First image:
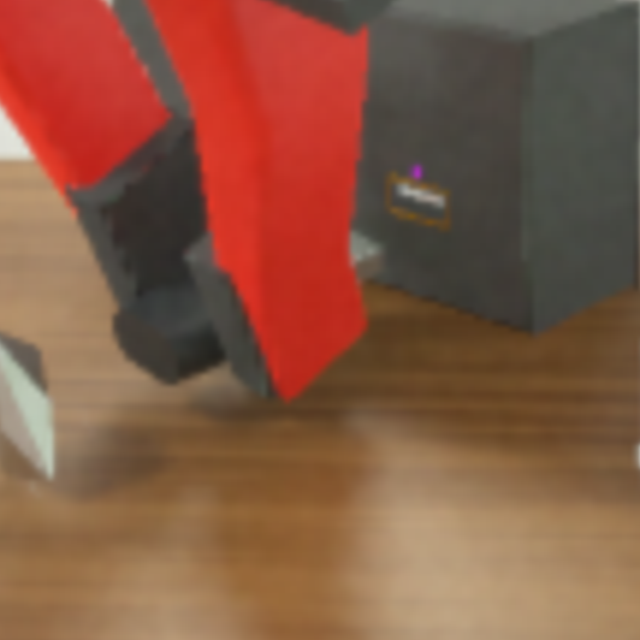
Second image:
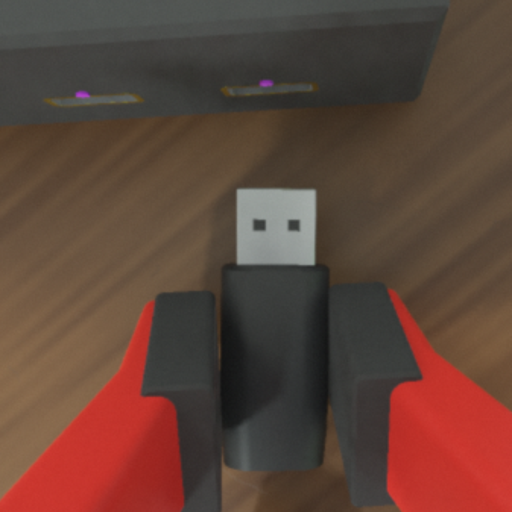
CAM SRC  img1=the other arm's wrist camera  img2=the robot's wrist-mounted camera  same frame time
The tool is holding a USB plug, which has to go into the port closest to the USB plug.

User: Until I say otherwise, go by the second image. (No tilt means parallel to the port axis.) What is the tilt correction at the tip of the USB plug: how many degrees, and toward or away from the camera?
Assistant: 5° away from the camera
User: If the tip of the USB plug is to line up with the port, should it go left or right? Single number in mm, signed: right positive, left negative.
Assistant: -0.2
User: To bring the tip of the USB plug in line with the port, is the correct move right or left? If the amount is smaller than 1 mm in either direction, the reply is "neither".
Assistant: neither
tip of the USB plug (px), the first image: [358, 245]
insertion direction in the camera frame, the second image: [-0.05, -1.00, -0.01]
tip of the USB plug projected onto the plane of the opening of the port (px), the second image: [271, 93]
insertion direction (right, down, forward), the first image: [0.65, -0.28, 0.70]
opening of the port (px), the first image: [418, 201]
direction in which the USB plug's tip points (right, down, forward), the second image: [0.01, -1.00, -0.10]
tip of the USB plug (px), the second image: [276, 188]
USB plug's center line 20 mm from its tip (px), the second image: [275, 315]
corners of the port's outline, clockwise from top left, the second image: [226, 88], [310, 83], [312, 90], [231, 95]
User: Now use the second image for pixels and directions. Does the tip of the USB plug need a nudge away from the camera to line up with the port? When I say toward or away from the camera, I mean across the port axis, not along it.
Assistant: no
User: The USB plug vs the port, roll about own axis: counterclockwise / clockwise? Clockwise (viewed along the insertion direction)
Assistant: clockwise
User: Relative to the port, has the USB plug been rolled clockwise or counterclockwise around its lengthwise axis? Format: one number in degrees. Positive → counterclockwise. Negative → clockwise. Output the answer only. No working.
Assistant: -9
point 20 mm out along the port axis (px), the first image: [335, 236]
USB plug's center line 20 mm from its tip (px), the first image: [265, 289]
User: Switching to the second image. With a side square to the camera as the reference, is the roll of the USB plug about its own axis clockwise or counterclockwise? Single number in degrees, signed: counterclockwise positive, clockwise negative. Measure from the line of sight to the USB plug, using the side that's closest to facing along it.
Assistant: -3
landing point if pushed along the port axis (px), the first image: [418, 219]
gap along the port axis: 14.7 mm
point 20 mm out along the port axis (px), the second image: [276, 221]
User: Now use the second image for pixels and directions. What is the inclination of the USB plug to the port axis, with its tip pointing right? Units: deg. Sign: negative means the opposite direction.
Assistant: 3
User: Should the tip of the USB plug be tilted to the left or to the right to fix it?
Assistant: The tip should be tilted to the left.
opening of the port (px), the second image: [270, 89]
